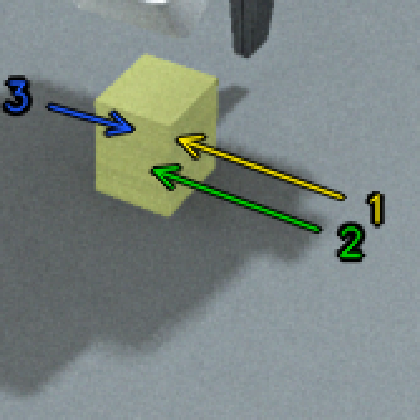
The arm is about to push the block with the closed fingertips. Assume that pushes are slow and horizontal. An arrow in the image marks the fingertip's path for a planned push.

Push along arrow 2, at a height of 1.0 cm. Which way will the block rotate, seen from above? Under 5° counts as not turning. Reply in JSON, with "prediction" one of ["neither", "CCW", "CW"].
{"prediction": "CW"}
